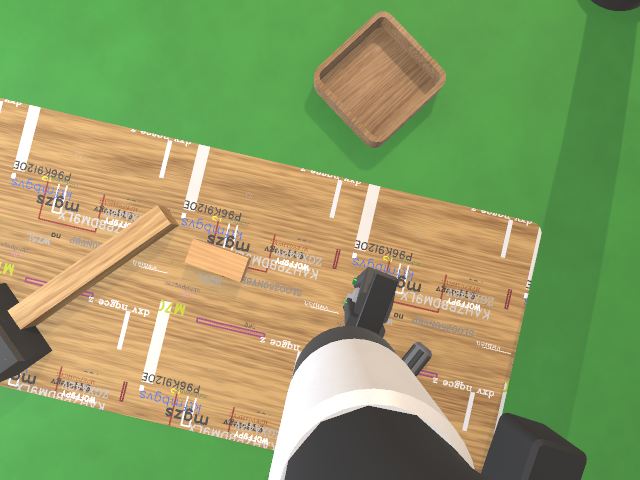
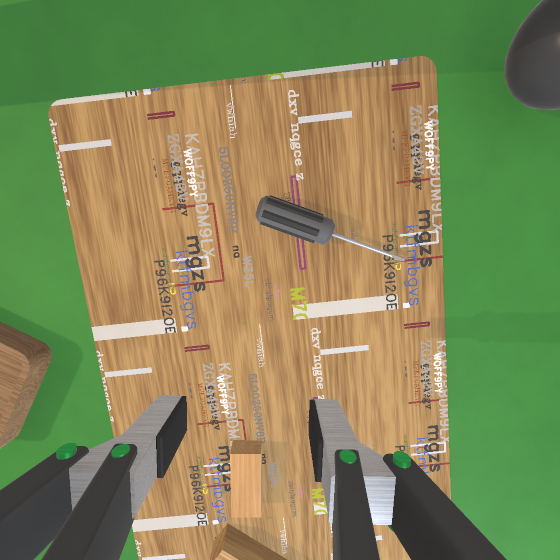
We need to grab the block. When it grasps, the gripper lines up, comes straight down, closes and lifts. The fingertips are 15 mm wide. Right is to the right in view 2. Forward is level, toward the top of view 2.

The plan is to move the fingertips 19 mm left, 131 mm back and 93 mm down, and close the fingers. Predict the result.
The fingers miss it, and close on air.

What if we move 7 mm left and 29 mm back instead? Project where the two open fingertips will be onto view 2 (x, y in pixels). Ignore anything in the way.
[174, 477] and [292, 480]

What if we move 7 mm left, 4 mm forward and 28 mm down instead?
[190, 371] and [288, 374]

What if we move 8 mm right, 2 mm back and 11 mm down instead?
[214, 401] and [325, 404]

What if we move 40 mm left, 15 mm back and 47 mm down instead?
[146, 387] and [231, 389]

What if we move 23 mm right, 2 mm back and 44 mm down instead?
[253, 368] and [341, 370]

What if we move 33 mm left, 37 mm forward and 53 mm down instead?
[157, 296] and [243, 298]

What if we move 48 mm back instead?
[192, 518] and [307, 521]
